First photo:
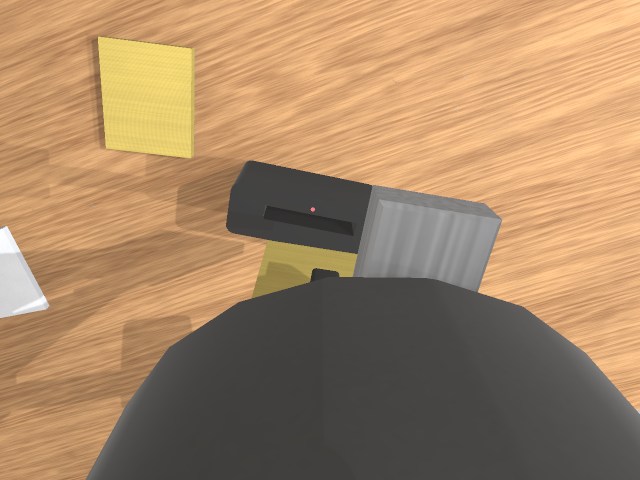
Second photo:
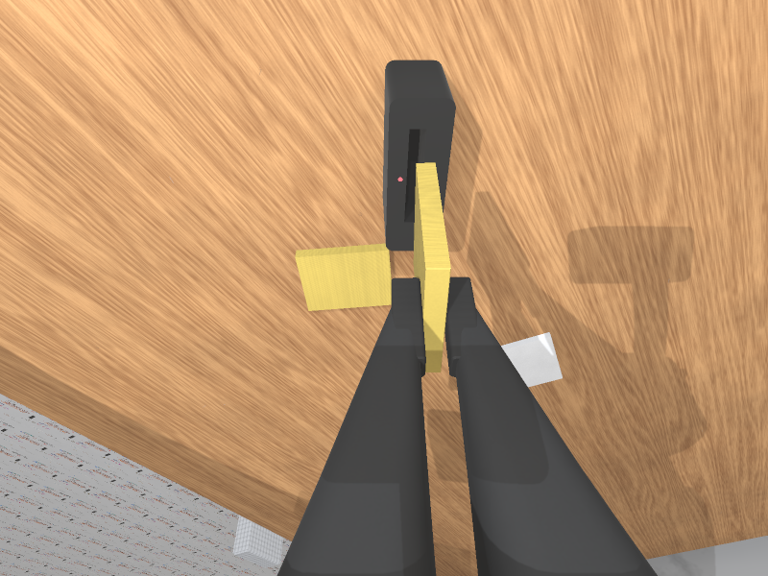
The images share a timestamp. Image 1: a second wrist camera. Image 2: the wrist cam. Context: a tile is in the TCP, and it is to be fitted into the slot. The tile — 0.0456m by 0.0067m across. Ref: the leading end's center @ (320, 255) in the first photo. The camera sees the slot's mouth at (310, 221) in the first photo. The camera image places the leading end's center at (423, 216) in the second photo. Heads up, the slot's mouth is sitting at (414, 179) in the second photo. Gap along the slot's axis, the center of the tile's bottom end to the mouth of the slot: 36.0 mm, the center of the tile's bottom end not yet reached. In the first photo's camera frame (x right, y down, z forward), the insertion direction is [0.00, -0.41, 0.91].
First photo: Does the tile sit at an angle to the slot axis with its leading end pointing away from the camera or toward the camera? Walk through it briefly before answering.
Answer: If it were straight, the tile would be seen about 26° from end-on
It's seen about 24° from end-on
Its rear end leans 26 - 24 = 2° toward the camera, so its leading end points away from the camera
Answer: Away
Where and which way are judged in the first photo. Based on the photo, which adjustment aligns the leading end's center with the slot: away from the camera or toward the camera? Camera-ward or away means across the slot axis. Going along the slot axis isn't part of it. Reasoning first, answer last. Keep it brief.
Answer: The first photo: leading end at (320, 255), slot at (310, 221)
The second photo: leading end at (423, 216), slot at (414, 179)
Let g be the gap along the axis, d the offset away from the first photo's camera, and s the offset to the right in the first photo
s ≈ 4.9 mm
In the first photo it looks 14.3 mm out along the axis: 0.38 g + 0.93 d - 0.03 s = 14.3
In the second photo it looks 14.3 mm out along the axis: 0.52 g + 0.01 d - 0.86 s = 14.3
Solving: g = 35.6 mm, d = 1.0 mm
Answer: Toward
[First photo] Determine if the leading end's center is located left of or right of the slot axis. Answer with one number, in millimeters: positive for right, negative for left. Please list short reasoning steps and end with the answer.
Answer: Leading end at (320, 255), slot at (310, 221)
Gap along the axis ≈ 36.0 mm
Pushed straight in, it lands at (320, 223)
Its miss has a component of 10.0 px right
Scale that way ≈ 2.03 px/mm
Offset = 10.0 / 2.03 = 4.9 mm
Answer: 4.9
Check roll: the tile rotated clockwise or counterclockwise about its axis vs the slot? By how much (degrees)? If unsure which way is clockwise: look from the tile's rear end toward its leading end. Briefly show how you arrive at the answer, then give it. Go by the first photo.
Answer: Across its leading end, its midline runs from (266, 247) to (373, 263)
Matched to the slot, that would run from (266, 245) to (372, 265)
So it's rolled about 2° counterclockwise
Answer: 2° counterclockwise
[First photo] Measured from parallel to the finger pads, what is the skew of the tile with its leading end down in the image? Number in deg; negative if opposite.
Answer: 0
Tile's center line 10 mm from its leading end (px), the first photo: (320, 265)
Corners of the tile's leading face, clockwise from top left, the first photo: (267, 239), (374, 256), (371, 270), (265, 254)
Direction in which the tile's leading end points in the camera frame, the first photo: [0.00, -0.38, 0.93]
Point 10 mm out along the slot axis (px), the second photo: (416, 191)
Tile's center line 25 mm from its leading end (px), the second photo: (427, 259)
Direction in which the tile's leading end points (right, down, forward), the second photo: [0.00, -0.69, 0.72]
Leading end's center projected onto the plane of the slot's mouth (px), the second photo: (415, 168)
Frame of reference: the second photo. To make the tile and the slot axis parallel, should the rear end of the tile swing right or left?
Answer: Right
